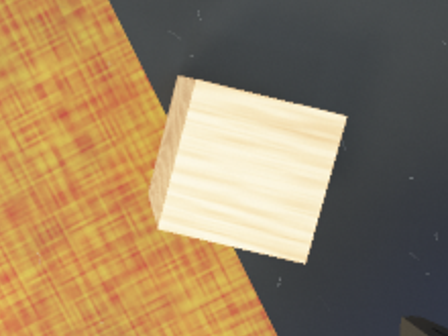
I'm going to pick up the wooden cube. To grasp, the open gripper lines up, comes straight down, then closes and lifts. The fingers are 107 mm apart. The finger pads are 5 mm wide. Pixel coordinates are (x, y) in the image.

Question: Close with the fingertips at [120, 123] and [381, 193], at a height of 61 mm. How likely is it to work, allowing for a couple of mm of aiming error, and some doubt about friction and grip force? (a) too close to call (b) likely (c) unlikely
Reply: a
